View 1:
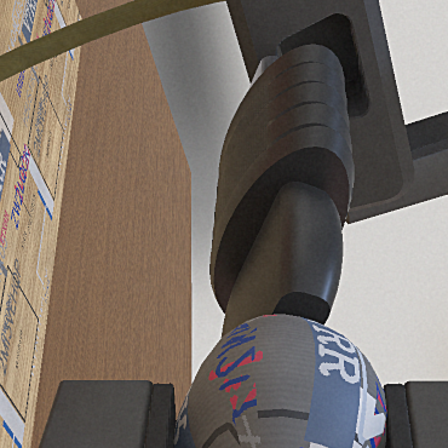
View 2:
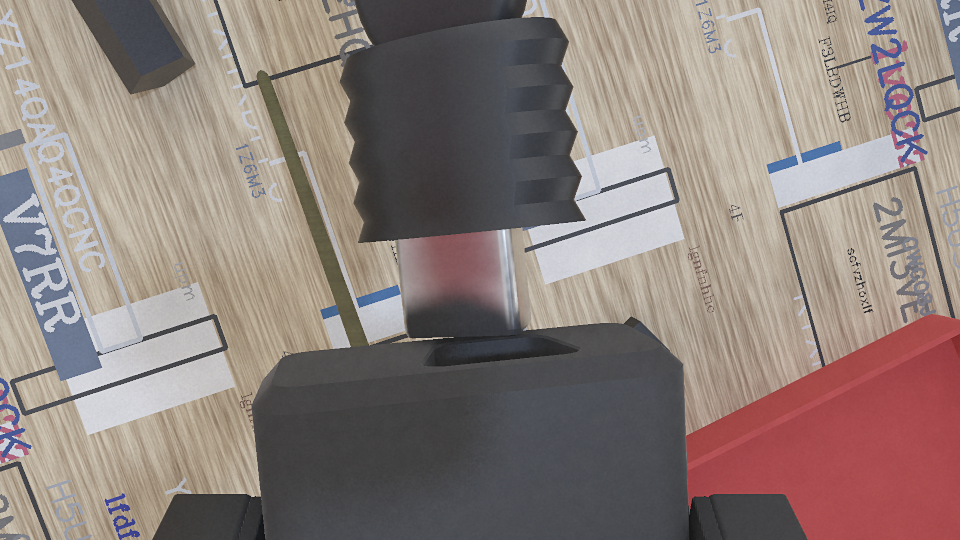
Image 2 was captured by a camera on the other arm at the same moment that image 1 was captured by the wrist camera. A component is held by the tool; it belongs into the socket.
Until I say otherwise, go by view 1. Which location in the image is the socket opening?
(322, 73)
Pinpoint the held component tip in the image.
(280, 94)
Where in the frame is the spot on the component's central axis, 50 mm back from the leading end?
(279, 316)
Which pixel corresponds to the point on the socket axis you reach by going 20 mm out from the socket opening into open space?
(336, 137)
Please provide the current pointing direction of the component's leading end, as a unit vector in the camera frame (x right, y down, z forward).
[-0.01, -0.53, 0.85]
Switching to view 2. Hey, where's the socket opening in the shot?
(496, 348)
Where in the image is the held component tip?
(476, 330)
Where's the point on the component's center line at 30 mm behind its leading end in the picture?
(451, 94)
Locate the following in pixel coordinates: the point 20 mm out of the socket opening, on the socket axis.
(485, 180)
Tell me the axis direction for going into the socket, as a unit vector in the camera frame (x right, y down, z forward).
[0.07, 0.99, 0.12]
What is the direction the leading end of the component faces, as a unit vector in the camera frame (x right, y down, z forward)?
[0.10, 0.99, 0.06]
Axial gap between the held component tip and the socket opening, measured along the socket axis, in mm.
1 mm
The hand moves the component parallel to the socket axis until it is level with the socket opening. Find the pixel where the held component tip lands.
(476, 338)
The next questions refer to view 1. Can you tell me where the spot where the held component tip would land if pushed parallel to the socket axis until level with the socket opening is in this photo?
(279, 91)
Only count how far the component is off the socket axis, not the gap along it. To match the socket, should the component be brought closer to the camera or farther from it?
Closer
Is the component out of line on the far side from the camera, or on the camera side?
On the far side from the camera, 2 mm.
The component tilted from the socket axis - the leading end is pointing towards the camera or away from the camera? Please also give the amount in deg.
Towards, 1.9 degrees
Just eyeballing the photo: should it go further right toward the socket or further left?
It should go further right.
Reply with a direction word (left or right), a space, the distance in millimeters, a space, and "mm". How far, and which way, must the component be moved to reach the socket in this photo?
right 7 mm
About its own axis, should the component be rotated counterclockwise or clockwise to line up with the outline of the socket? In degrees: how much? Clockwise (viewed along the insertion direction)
Counterclockwise, 35.4 degrees
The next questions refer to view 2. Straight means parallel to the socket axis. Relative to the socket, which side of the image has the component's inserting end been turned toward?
Right
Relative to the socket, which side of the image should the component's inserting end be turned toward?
Left
